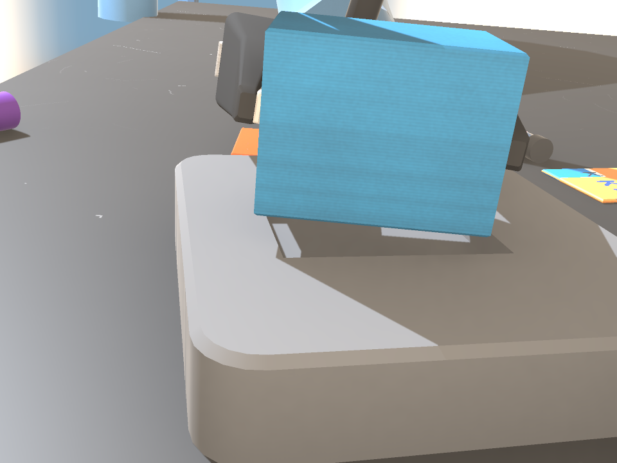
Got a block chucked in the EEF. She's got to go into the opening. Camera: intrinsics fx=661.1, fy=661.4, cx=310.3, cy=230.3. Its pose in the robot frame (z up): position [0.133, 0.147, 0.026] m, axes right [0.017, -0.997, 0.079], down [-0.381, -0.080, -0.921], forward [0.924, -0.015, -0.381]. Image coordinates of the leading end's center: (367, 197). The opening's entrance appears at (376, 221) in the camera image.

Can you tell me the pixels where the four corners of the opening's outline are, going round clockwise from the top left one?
(256, 193), (445, 193), (514, 253), (283, 257)
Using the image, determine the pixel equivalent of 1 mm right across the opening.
4.6
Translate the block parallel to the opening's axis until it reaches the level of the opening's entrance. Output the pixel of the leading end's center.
(364, 222)
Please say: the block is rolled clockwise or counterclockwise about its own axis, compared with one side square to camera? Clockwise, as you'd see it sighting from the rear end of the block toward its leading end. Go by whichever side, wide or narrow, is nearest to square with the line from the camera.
counterclockwise
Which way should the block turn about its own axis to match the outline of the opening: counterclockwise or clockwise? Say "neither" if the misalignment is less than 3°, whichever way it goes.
counterclockwise
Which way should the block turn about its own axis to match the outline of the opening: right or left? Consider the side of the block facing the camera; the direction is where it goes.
right
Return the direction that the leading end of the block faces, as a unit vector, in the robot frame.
[0.02, 0.01, -1.00]
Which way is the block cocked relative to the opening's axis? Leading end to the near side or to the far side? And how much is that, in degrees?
1° to the far side
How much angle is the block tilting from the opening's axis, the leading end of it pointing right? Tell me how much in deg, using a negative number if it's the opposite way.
-1
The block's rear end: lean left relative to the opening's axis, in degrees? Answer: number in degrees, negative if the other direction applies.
-1
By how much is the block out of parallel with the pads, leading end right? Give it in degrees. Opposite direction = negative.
+4
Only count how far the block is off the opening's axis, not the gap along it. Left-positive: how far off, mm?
2.5 mm
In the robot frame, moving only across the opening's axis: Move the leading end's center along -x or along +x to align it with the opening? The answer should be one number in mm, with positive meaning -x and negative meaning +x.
-1.6
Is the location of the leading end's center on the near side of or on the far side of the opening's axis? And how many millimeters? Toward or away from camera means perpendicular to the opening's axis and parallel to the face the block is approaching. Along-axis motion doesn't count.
1.9 mm to the near side
